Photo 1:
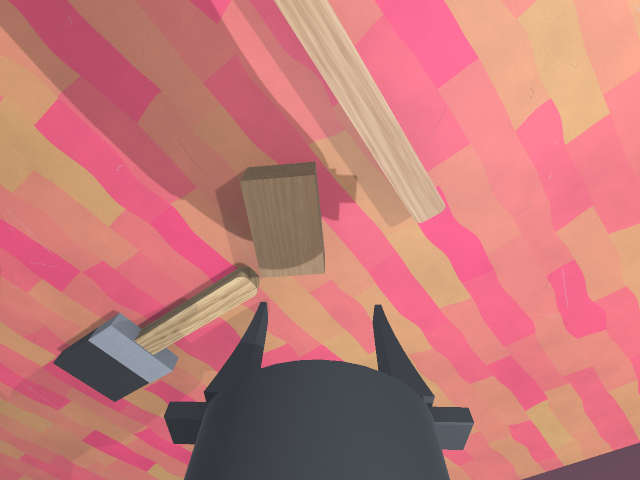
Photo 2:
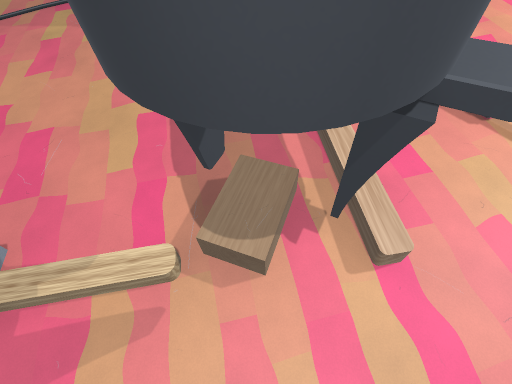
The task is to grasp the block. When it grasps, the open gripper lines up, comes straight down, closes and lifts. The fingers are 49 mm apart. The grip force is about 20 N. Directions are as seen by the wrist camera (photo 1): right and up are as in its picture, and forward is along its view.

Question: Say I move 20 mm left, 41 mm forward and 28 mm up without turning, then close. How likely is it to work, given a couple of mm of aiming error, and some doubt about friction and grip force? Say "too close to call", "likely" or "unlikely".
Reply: too close to call

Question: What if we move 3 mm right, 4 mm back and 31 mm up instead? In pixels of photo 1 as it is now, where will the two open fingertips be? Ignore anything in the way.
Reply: (273, 243) and (382, 245)

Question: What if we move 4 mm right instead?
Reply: (276, 310) and (382, 312)
